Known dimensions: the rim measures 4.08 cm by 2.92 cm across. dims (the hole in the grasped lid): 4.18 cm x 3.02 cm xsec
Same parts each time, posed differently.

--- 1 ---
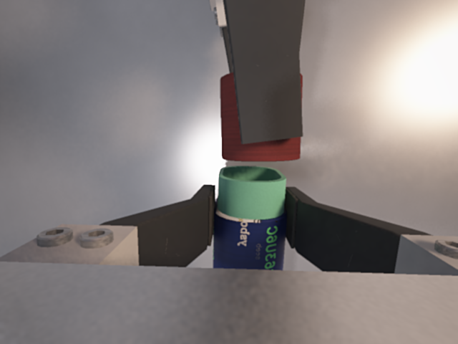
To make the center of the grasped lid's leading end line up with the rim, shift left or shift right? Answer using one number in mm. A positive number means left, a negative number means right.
+3.1
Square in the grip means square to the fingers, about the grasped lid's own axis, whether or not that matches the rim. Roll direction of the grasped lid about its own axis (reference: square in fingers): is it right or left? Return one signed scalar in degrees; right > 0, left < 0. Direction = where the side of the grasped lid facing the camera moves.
0
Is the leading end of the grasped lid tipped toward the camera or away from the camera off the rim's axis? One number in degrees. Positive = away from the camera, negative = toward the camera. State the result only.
-2
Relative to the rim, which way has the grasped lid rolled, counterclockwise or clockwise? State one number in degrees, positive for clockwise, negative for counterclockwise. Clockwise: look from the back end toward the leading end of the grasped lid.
0
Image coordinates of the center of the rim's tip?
[250, 172]
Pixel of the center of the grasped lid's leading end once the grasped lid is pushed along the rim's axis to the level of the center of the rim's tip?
[257, 172]

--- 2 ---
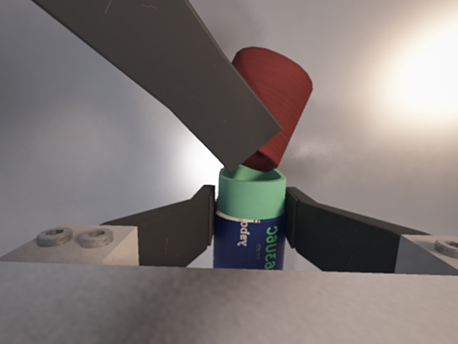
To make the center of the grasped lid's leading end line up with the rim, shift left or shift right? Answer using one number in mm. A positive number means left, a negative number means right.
-6.7
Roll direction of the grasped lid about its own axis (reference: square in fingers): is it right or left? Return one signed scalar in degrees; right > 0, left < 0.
-7
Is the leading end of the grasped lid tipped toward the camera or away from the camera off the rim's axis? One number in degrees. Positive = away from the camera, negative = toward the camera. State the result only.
-18
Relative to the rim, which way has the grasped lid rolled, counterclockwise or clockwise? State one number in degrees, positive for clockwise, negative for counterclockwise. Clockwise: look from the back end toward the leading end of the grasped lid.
0
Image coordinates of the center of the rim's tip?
[250, 172]
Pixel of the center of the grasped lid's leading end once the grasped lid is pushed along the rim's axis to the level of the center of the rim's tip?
[235, 176]

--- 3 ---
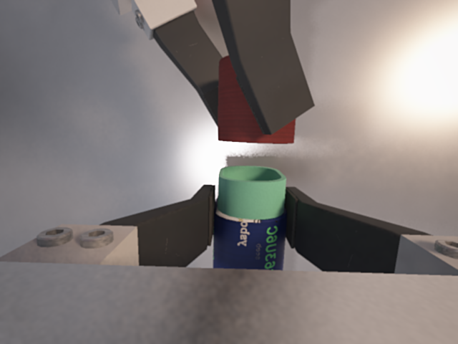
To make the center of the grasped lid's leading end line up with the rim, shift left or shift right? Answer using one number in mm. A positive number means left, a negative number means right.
+0.5
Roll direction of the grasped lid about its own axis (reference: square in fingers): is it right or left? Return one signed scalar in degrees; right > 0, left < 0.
-19
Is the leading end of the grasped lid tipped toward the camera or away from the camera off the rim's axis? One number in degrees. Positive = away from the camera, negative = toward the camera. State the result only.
-1
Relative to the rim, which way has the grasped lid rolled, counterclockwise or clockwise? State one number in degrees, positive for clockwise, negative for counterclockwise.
-2
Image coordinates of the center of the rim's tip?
[250, 172]
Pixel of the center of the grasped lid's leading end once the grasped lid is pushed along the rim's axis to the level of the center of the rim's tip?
[251, 171]

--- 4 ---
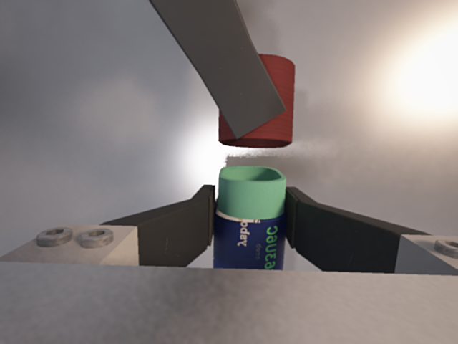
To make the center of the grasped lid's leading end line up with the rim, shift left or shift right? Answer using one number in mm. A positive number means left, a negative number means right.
+1.0
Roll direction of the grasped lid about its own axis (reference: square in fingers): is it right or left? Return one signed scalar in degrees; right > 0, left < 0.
0
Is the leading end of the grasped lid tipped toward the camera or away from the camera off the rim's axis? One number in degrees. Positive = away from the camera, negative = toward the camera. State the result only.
-9
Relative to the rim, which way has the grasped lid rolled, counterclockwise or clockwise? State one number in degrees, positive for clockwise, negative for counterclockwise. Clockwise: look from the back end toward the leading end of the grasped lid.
+4
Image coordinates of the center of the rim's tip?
[250, 172]
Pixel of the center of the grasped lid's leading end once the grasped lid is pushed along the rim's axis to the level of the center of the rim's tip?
[252, 170]

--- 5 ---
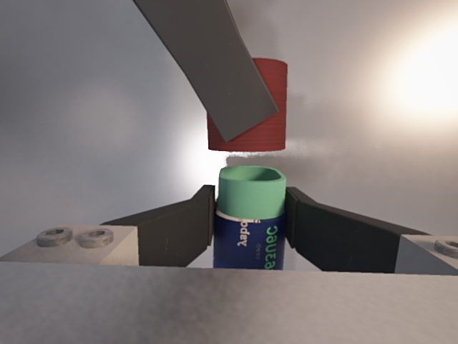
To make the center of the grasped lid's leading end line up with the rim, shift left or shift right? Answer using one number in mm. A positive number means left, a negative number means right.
-2.5
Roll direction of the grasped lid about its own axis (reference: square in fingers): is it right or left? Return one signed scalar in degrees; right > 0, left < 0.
0
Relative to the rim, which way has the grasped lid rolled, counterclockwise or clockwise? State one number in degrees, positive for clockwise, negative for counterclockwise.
+3
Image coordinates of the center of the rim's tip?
[250, 172]
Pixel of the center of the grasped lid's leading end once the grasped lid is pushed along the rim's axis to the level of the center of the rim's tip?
[245, 172]
